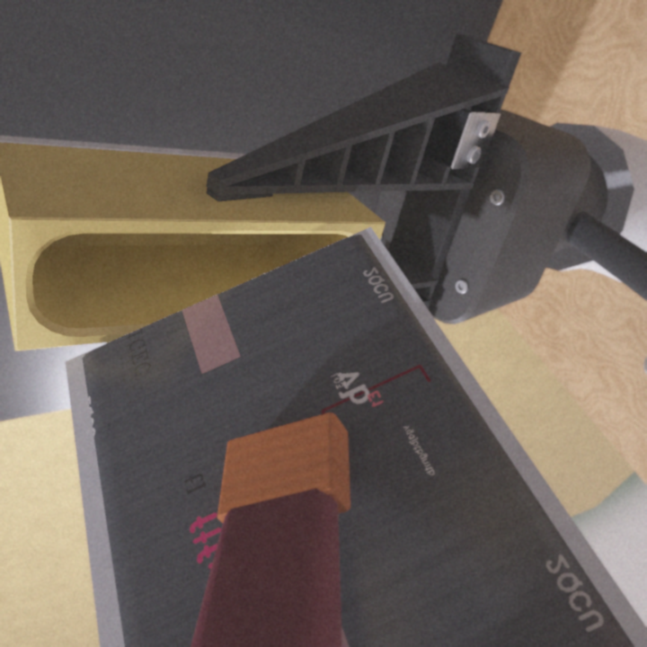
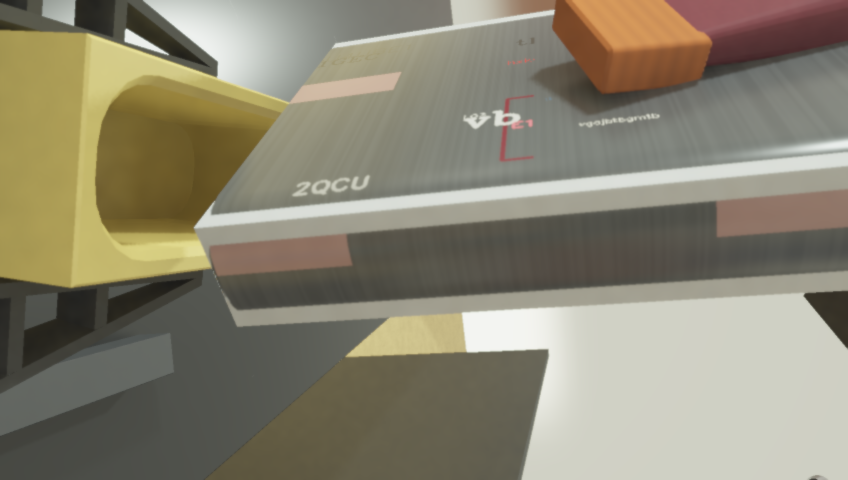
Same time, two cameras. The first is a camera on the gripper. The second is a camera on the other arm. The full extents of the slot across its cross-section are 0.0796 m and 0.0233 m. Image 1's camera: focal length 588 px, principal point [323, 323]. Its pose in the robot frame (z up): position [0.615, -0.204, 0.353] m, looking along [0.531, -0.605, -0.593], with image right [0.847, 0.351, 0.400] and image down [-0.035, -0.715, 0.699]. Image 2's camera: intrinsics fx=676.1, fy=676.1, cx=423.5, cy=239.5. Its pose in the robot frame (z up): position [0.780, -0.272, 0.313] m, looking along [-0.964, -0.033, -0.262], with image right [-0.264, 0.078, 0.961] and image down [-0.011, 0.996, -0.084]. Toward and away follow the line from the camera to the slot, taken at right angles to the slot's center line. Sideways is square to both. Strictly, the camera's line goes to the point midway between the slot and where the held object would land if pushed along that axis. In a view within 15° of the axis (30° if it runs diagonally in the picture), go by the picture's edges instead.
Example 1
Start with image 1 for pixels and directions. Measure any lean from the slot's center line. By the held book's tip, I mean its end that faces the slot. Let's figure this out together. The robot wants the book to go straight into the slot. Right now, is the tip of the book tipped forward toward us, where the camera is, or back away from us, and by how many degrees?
Forward toward us, 7 degrees.
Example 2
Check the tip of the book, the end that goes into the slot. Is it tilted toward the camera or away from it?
Toward the camera
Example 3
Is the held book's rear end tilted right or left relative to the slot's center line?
left
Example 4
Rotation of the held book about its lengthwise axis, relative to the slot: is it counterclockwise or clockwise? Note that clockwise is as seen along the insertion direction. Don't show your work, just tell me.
counterclockwise
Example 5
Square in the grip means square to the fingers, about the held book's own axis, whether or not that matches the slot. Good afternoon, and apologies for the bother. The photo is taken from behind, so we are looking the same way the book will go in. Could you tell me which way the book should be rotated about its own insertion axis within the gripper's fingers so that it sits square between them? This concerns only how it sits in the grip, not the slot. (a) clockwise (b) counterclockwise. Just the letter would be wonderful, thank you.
b
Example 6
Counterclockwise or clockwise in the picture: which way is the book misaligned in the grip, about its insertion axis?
clockwise
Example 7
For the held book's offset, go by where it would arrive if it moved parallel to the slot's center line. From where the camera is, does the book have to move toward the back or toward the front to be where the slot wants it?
front
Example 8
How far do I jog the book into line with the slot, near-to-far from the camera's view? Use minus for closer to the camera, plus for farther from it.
-5 mm
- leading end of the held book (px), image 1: [234, 314]
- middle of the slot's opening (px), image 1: [219, 280]
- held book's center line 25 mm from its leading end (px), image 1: [267, 397]
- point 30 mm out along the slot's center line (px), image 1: [270, 354]
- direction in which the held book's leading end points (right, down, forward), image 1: [-0.36, -0.70, 0.62]
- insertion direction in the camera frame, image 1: [-0.46, -0.55, 0.70]
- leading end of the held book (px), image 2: [296, 155]
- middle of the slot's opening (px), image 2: [261, 179]
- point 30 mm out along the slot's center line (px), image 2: [417, 194]
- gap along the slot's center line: 7 mm
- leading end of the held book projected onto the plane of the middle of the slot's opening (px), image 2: [258, 152]
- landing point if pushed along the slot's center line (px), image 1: [224, 297]
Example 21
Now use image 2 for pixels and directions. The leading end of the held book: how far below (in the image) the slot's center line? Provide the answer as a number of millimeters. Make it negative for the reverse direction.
-5
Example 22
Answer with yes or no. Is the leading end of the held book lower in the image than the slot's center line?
no
